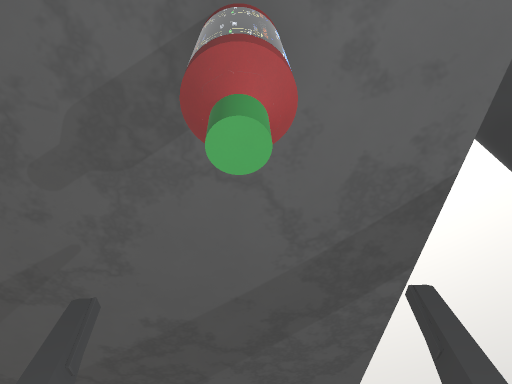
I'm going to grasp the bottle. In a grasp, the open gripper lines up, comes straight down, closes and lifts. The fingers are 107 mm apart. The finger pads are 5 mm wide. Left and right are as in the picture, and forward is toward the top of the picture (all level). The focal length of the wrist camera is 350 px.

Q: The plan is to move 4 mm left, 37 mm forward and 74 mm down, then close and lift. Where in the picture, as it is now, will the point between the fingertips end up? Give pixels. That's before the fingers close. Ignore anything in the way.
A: (239, 108)

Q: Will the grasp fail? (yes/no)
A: no

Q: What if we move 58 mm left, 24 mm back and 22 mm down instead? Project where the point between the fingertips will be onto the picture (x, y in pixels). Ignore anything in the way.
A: (119, 291)

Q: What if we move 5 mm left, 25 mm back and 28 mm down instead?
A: (240, 278)

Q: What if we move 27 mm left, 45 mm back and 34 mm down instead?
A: (197, 296)
